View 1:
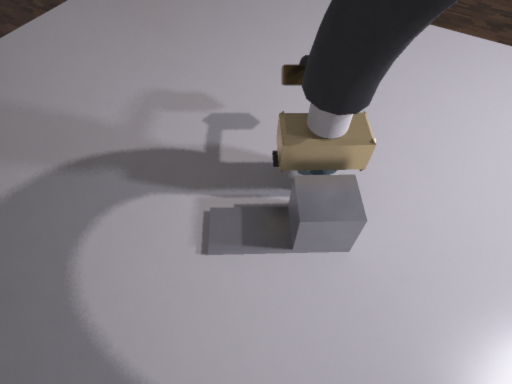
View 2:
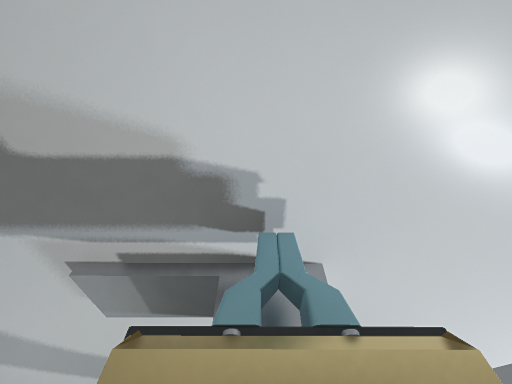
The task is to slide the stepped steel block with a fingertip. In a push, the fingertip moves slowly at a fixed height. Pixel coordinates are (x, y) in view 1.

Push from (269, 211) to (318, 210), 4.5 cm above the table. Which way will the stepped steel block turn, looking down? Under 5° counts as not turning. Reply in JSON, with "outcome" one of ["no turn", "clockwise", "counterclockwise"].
{"outcome": "no turn"}
